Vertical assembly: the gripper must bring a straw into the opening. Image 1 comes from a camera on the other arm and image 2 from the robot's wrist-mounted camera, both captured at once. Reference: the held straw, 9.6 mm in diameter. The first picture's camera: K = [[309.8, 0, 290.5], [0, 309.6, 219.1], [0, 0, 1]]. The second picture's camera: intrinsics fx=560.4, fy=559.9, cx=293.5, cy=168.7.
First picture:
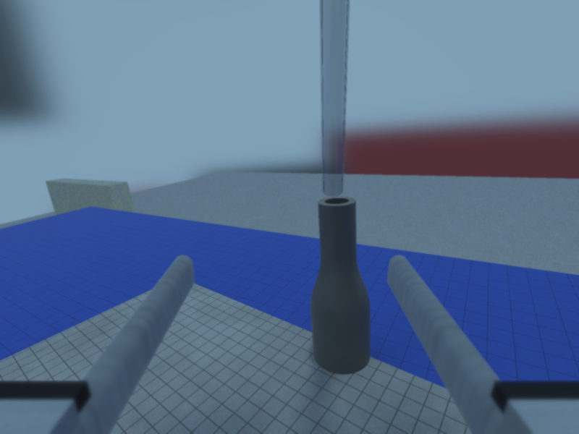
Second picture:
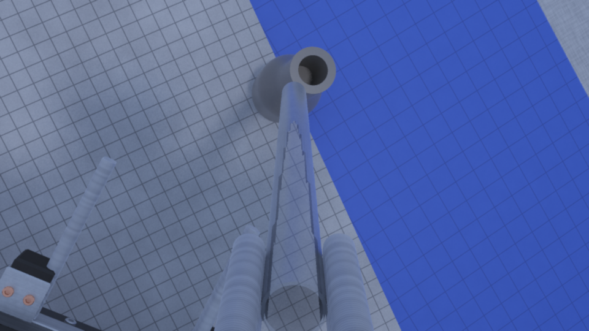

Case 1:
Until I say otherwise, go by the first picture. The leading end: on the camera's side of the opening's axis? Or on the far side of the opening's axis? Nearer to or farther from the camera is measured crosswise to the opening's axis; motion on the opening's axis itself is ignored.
camera's side

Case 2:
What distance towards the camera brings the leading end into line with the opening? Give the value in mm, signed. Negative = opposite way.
-14.2

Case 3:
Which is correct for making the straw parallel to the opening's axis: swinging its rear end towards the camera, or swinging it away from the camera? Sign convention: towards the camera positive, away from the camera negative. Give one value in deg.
-20

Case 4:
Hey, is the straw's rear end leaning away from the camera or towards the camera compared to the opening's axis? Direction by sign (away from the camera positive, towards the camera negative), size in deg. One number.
-20

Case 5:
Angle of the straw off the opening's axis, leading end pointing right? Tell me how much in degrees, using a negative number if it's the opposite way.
-2
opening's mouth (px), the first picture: [336, 200]
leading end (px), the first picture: [332, 190]
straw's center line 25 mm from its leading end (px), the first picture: [333, 140]
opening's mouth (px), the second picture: [313, 70]
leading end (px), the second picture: [294, 93]
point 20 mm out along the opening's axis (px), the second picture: [323, 62]
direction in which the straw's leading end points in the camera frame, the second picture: [0.00, -0.33, 0.94]
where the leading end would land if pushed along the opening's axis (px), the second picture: [290, 95]
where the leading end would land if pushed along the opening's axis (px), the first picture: [333, 208]

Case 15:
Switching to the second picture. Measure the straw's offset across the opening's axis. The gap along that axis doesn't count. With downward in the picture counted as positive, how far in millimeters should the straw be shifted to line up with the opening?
-10.7 mm
